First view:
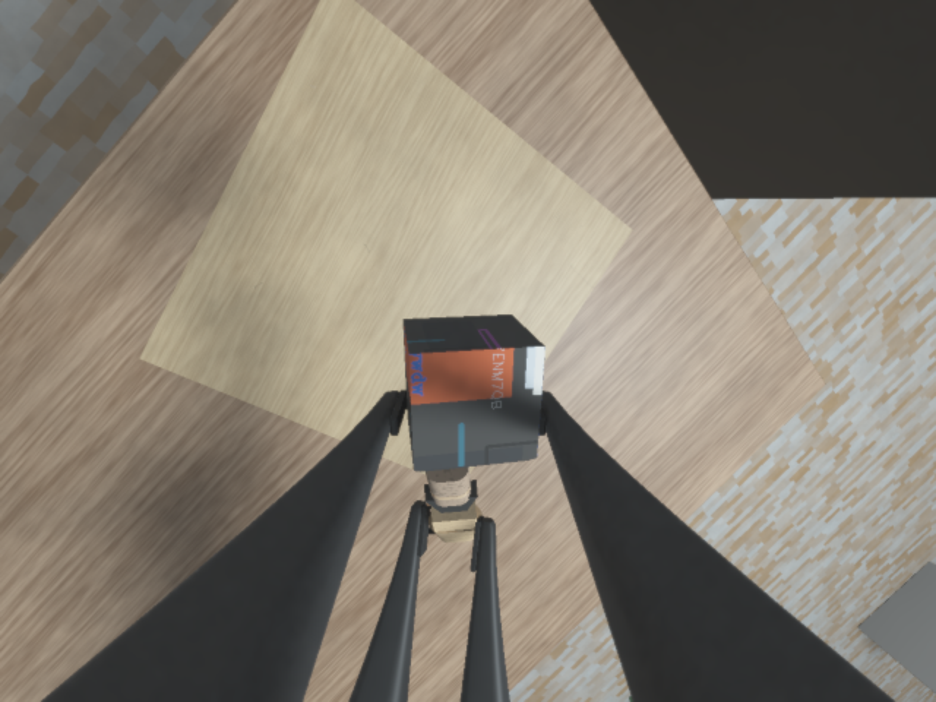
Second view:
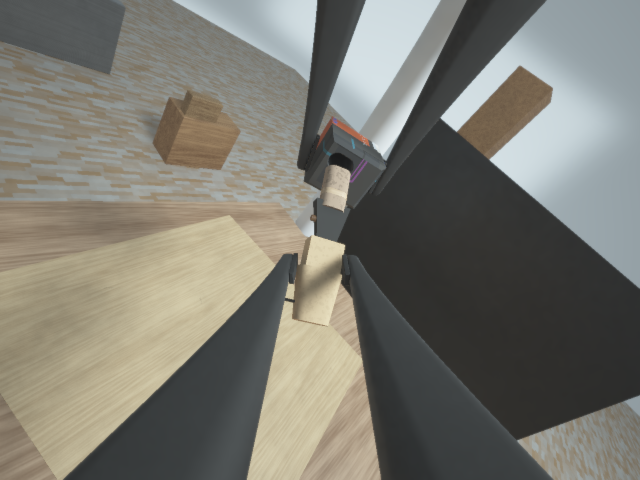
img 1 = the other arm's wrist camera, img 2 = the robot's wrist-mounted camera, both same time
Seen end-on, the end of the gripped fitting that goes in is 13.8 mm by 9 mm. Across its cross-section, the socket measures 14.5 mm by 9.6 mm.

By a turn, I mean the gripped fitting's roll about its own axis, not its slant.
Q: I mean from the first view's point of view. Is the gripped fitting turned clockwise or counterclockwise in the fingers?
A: Counterclockwise
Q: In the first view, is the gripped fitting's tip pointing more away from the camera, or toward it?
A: Toward
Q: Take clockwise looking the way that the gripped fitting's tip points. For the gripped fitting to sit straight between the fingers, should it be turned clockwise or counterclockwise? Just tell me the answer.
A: Counterclockwise
